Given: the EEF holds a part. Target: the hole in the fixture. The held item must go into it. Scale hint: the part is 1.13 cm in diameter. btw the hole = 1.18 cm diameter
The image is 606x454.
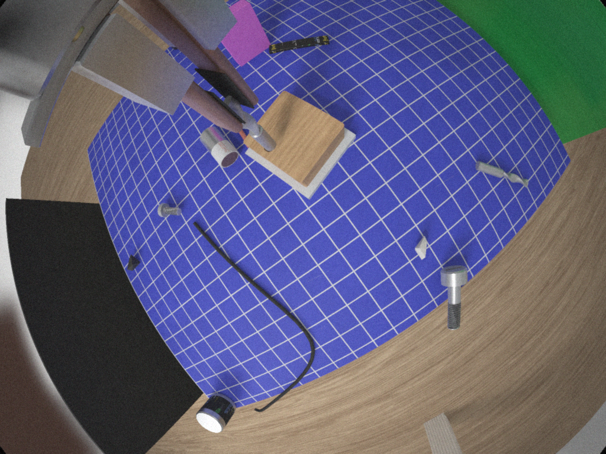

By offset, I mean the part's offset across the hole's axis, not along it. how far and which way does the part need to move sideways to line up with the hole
5 mm left

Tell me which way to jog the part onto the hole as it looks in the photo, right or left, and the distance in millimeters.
Left, 5 millimeters

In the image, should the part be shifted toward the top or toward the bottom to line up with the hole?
Toward the top
